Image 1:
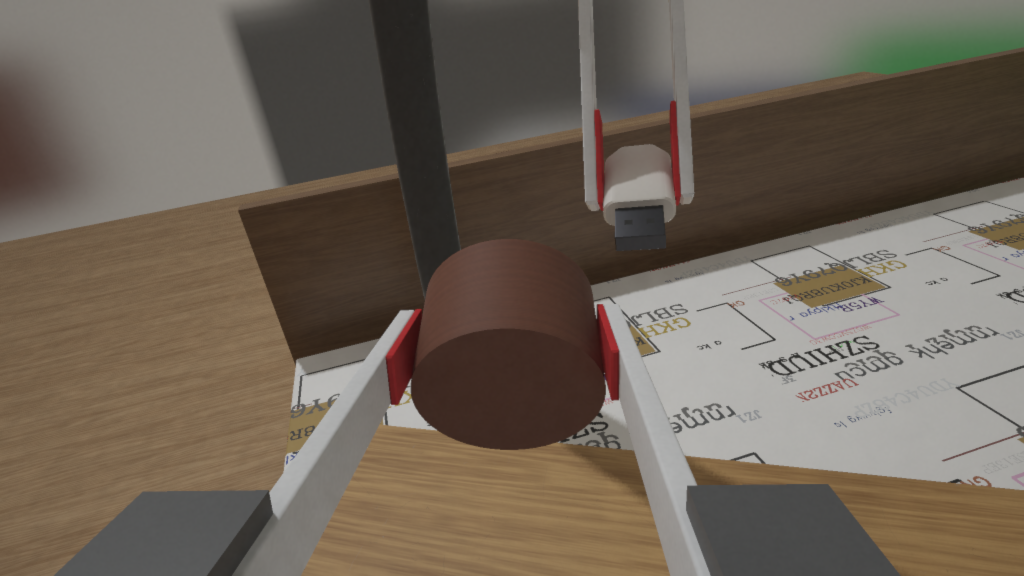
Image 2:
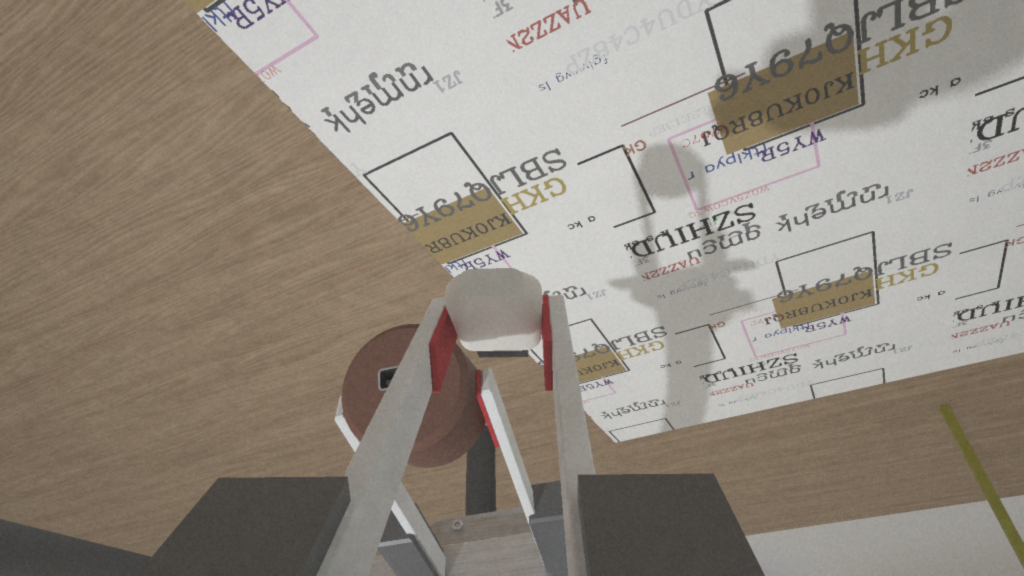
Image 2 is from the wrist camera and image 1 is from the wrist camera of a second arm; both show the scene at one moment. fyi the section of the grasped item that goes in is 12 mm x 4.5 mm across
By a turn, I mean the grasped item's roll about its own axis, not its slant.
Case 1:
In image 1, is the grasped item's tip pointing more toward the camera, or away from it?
Toward
